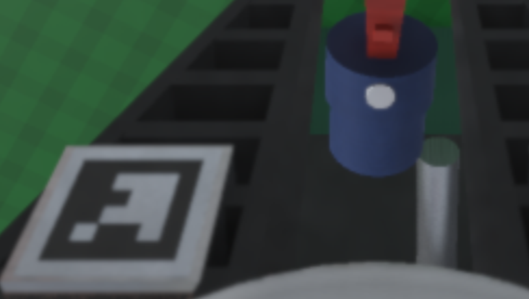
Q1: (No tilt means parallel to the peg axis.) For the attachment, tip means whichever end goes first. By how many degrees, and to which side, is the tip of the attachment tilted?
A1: 3.2° to the left
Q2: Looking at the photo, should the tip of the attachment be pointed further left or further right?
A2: It should be pointed further right.
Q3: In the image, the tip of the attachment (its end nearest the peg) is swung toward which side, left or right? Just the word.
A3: left
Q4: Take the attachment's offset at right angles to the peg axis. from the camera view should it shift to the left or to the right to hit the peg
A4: to the right
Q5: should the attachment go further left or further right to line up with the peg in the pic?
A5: further right
